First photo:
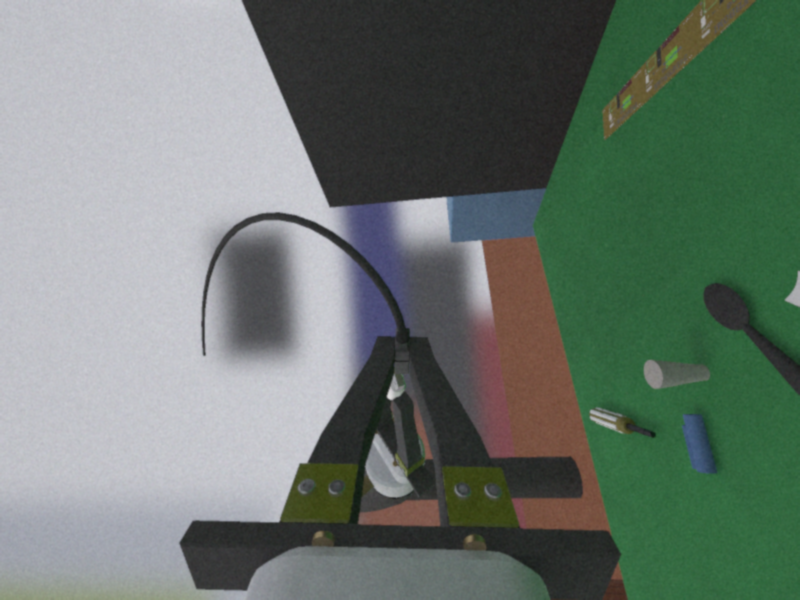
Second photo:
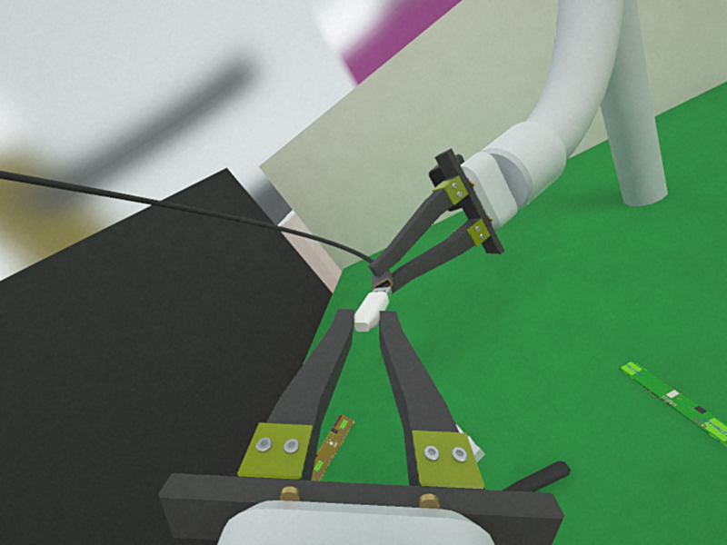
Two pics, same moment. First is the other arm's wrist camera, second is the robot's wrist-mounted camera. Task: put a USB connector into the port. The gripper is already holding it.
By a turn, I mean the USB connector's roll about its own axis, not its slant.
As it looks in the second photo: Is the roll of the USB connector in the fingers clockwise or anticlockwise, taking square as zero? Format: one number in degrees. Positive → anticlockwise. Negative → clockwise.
16
